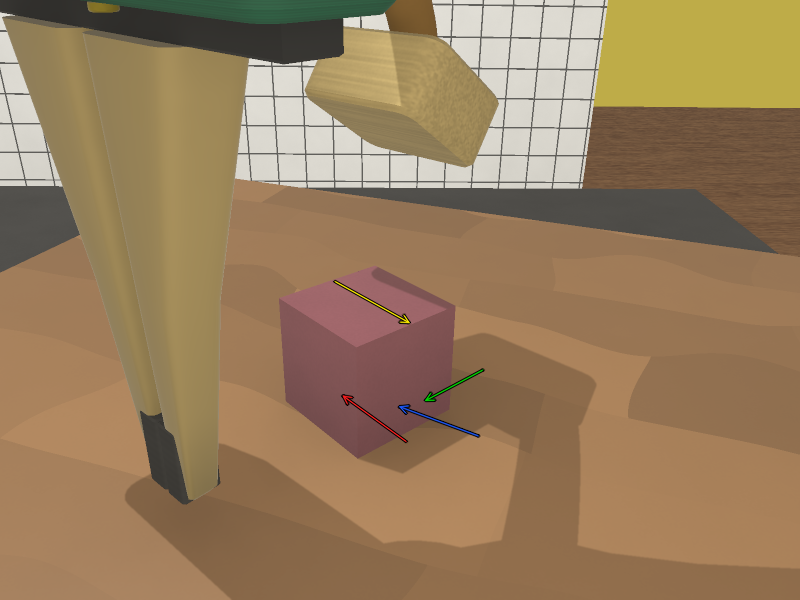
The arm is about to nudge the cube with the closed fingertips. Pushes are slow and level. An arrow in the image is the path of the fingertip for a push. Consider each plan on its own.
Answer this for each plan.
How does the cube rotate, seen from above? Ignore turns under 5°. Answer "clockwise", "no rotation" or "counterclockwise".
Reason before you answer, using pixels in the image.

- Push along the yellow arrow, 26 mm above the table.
Center of mass: (366, 355)
Path: (334, 281) to (408, 322)
Looking along the push, its line passes 18 mm left of the center of mass.
Pushing on the left turns it clockwise.
Answer: clockwise

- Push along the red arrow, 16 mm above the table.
Center of mass: (366, 355)
Path: (406, 441) to (343, 396)
Looking along the push, its line passes 16 mm left of the center of mass.
Pushing on the left turns it clockwise.
Answer: clockwise
